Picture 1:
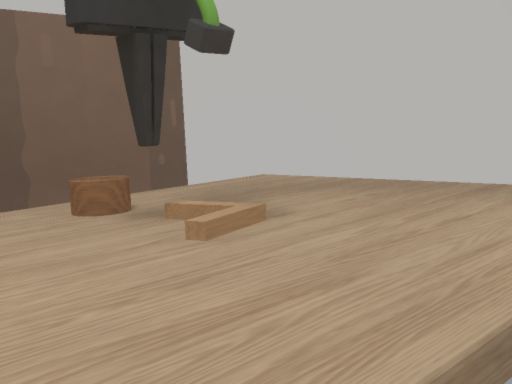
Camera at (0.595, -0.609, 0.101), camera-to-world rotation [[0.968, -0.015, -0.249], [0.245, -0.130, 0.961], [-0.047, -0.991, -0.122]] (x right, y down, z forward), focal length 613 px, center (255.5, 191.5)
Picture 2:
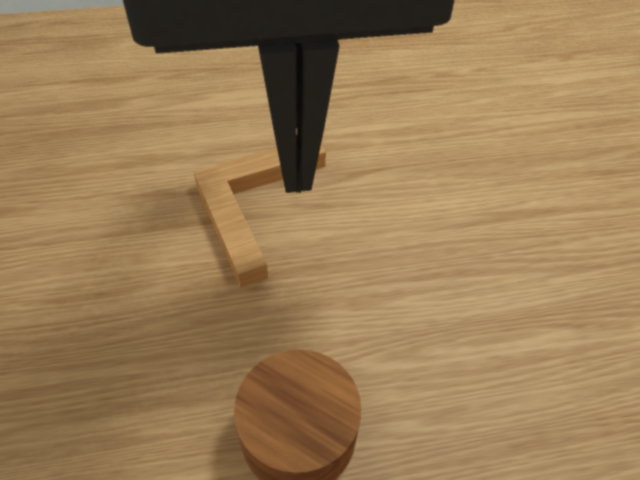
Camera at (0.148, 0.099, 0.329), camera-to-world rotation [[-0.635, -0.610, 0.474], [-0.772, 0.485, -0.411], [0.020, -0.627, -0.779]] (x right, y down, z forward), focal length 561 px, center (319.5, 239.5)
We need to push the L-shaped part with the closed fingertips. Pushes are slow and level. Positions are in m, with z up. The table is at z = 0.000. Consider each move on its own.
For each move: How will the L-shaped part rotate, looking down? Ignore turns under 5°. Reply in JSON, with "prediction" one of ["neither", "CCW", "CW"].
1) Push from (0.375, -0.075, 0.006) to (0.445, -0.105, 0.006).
{"prediction": "CCW"}
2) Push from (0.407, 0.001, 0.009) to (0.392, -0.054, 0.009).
{"prediction": "CCW"}
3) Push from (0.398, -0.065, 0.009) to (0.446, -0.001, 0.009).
{"prediction": "CW"}
